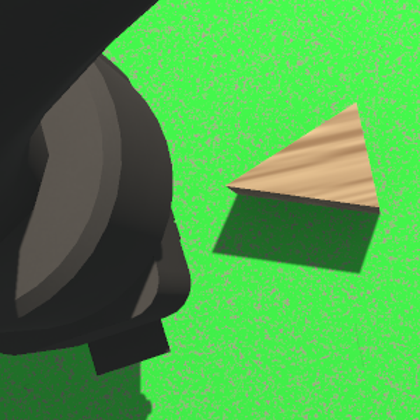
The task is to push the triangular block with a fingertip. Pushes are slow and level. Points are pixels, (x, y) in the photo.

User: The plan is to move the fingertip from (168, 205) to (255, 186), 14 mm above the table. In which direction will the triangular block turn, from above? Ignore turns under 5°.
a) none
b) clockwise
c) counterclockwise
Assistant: a
